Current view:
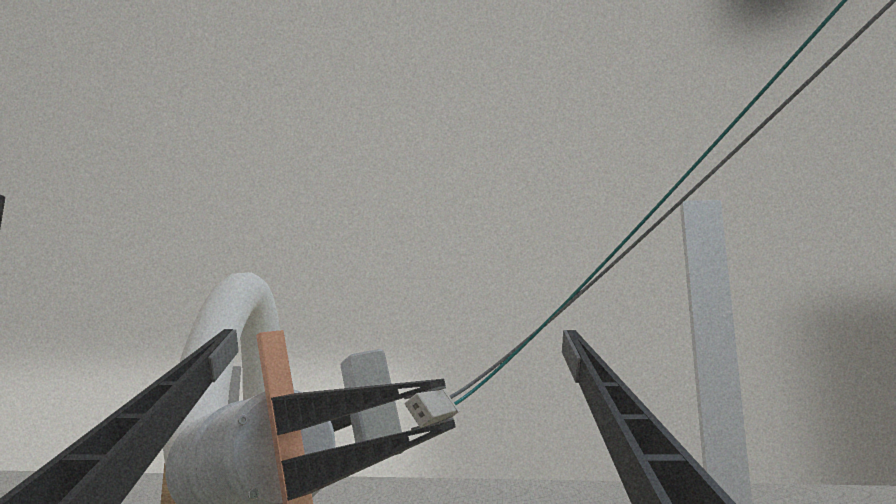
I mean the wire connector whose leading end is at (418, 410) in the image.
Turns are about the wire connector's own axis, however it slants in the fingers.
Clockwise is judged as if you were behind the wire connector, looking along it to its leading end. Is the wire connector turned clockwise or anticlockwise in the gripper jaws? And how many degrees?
clockwise, 22.2°

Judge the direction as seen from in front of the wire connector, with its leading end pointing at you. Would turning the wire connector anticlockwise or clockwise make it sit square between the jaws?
clockwise

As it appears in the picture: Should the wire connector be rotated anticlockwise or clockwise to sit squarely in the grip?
clockwise
